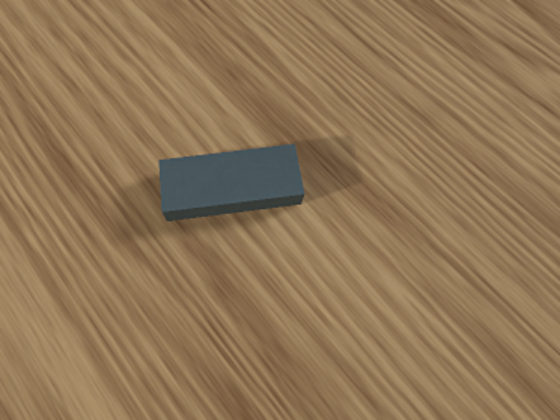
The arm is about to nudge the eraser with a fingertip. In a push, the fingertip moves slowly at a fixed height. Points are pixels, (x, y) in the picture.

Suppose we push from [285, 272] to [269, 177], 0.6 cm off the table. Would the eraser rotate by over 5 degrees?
Yes

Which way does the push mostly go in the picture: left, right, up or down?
up
